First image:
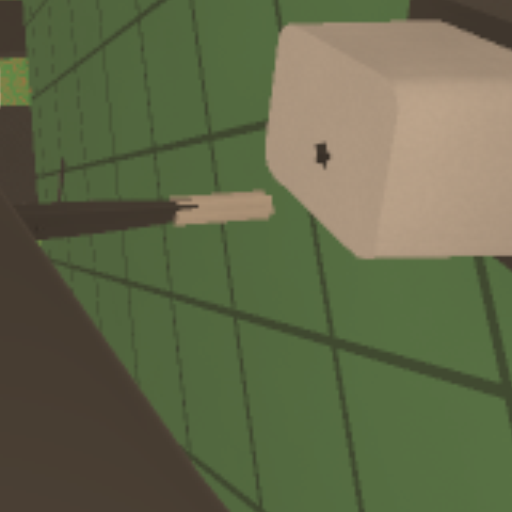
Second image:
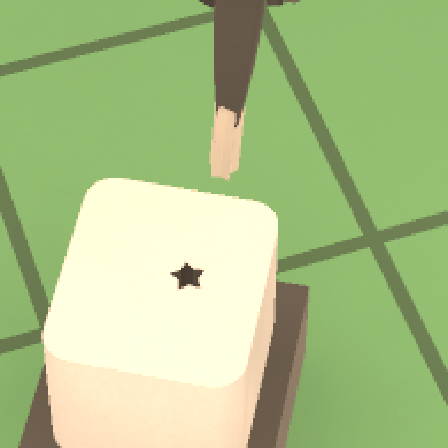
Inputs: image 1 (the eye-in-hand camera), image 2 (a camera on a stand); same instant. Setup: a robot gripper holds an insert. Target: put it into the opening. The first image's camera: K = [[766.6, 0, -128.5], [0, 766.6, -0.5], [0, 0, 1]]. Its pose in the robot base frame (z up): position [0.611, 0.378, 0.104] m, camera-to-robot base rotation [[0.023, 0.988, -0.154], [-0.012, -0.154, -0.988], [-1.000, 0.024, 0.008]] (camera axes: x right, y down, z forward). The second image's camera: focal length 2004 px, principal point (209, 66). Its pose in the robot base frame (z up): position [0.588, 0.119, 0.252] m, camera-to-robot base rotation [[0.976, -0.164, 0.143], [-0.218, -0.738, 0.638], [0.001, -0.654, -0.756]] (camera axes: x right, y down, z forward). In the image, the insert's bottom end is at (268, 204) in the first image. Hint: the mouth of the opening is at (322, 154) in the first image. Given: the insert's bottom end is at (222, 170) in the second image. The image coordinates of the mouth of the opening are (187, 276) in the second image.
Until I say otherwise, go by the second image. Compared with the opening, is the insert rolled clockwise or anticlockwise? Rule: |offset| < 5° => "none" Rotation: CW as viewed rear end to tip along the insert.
Clockwise
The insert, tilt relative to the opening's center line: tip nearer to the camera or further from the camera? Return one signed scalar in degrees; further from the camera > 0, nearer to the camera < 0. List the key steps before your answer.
Tip at (222, 170)
30 mm back along its center line: (238, 8)
If it were straight, that would be at (224, 8)
The difference has a component of 0.1 px further from the camera
At about 6.44 px/mm, that's 0.1 / 6.44 = 0.0 mm
Its rear end leans asin(0.0 / 30) = 0° that way
=> 0
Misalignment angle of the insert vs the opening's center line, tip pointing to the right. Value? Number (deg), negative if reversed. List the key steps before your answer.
Tip at (222, 170)
30 mm back along its center line: (238, 8)
If it were straight, that would be at (224, 8)
The difference has a component of 14.7 px to the right
At about 8.69 px/mm, that's 14.7 / 8.69 = 1.7 mm
Its rear end leans asin(1.7 / 30) = 3° that way, so its tip points to the left
=> -3
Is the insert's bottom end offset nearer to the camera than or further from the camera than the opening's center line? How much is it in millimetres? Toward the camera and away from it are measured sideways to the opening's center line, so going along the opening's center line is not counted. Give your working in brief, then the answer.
The second image: tip at (222, 170), opening at (187, 276)
The first image: tip at (268, 204), opening at (322, 154)
Let g be the gap along the axis, d the offset away from the second image's camera, and s the offset to the right in the second image
s ≈ 4.4 mm
In the second image it looks 13.2 mm out along the axis: 0.57 g + 0.82 d - 0.01 s = 13.2
In the first image it looks 7.2 mm out along the axis: 0.87 g - 0.47 d + 0.13 s = 7.2
Solving: g = 11.9 mm, d = 7.9 mm
=> 7.9 mm further
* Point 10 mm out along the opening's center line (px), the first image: (253, 156)
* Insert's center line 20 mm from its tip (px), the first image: (120, 215)
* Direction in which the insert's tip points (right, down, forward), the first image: [1.00, -0.08, -0.01]
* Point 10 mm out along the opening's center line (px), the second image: (187, 229)
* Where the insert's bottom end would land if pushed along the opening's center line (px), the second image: (222, 226)
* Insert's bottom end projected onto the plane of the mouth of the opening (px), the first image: (355, 202)
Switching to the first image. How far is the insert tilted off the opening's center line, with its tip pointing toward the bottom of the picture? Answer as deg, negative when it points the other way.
-3
